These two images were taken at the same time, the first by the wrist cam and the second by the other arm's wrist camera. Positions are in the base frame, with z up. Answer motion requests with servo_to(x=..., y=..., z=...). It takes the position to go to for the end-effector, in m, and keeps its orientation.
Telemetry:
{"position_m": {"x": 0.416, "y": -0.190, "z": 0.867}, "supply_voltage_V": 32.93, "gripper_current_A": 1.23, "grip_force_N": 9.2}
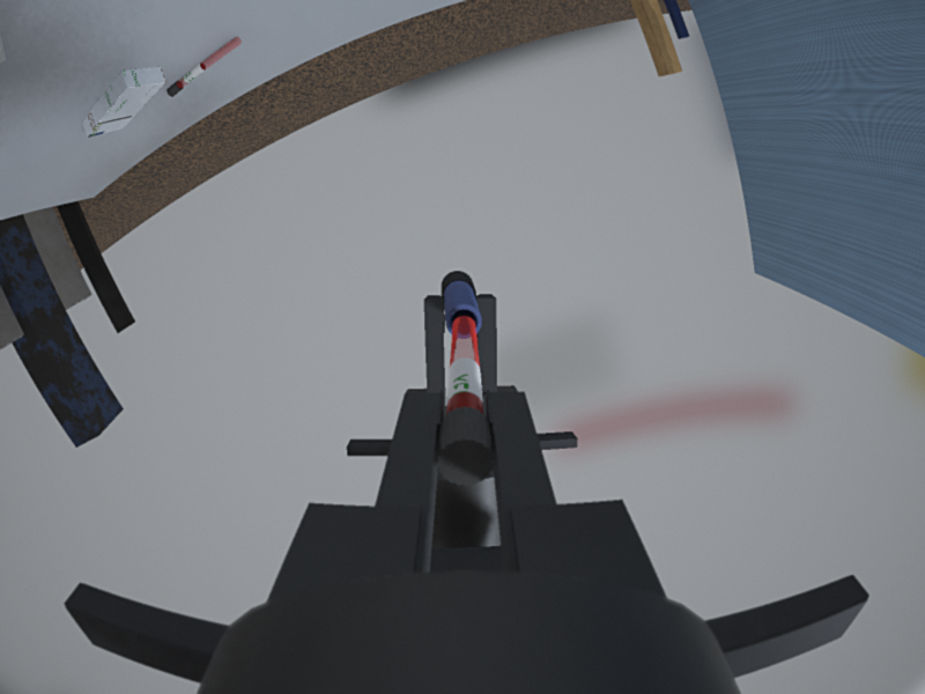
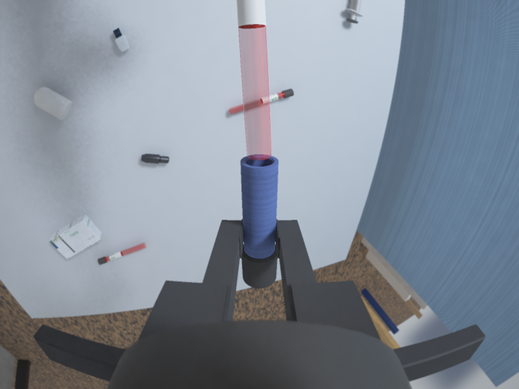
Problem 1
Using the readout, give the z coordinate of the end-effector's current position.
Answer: 0.867
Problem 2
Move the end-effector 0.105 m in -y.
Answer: servo_to(x=0.416, y=-0.295, z=0.867)
